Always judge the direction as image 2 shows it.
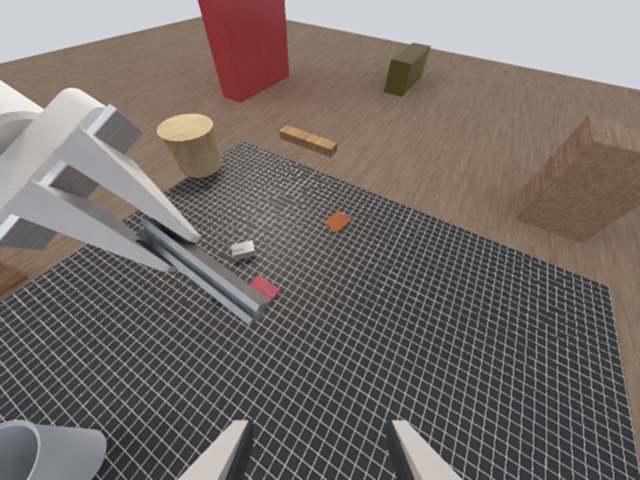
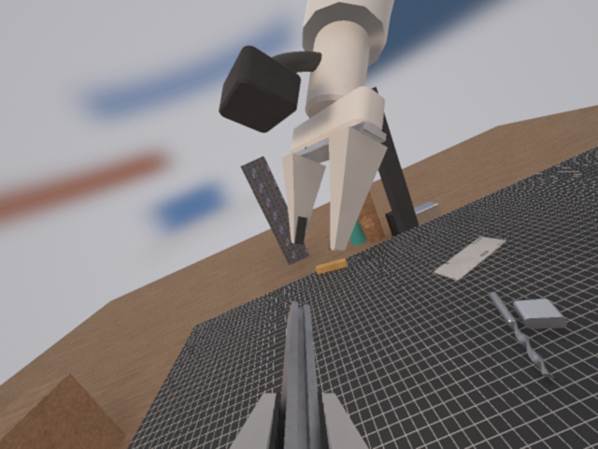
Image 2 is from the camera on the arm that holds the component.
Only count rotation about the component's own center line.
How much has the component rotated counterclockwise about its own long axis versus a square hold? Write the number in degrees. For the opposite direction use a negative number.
-14.9
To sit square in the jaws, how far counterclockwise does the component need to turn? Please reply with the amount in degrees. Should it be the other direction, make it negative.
14.9
